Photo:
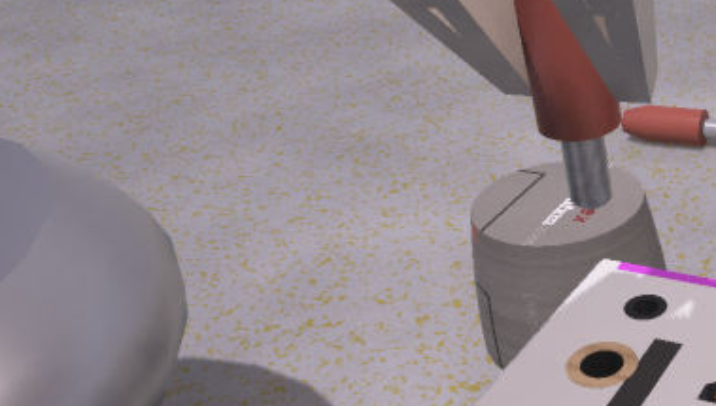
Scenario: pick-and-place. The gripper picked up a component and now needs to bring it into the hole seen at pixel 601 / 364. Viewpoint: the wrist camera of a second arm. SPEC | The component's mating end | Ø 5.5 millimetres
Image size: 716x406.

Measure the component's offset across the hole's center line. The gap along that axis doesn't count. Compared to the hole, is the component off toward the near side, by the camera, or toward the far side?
Toward the far side, 7.1 mm.
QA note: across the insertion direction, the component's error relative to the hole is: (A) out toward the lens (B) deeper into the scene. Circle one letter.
B
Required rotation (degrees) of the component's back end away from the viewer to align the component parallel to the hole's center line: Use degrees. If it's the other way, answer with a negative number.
0
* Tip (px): (592, 202)
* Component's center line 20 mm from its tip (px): (568, 50)
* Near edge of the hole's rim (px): (604, 378)
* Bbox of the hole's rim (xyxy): [579, 350, 624, 378]
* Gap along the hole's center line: 21.2 mm
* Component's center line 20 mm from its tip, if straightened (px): (569, 51)
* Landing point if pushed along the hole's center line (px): (612, 331)
